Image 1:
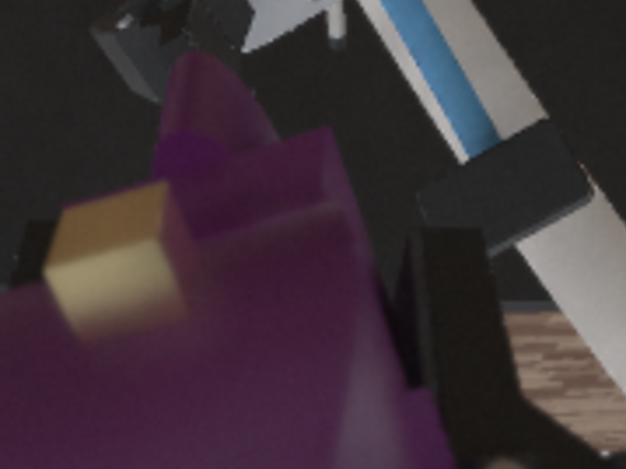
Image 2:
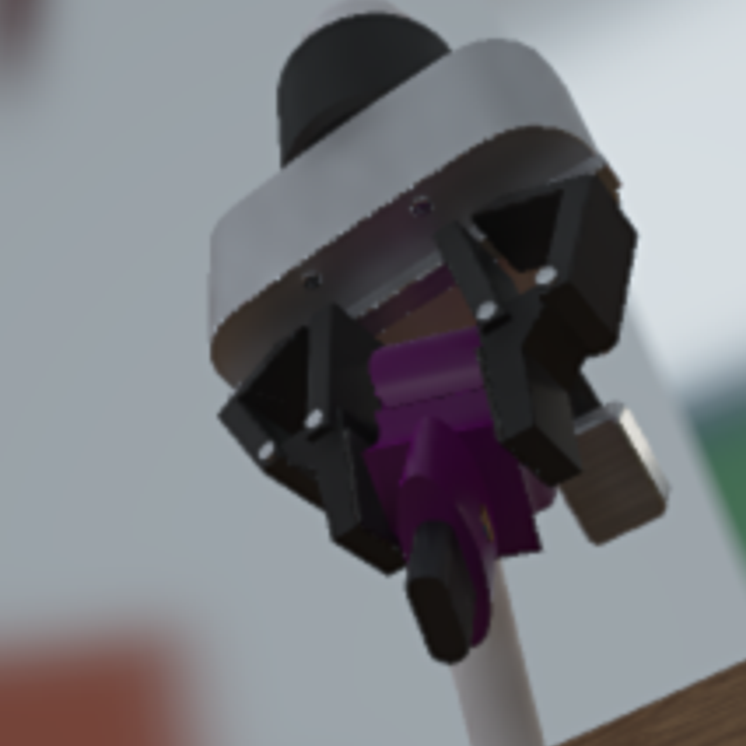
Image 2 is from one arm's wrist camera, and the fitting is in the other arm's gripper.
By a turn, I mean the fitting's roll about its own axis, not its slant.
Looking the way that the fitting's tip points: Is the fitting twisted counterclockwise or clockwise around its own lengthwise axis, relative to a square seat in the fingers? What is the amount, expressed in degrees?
counterclockwise, 20°
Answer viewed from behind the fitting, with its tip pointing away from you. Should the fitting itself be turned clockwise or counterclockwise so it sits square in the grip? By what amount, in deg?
clockwise, 20°
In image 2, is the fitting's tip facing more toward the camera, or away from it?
toward
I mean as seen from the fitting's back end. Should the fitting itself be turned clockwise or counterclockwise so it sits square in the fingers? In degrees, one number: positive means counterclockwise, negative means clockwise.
-20
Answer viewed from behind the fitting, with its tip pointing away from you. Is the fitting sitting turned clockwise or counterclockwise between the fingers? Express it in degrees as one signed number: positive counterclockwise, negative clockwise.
20
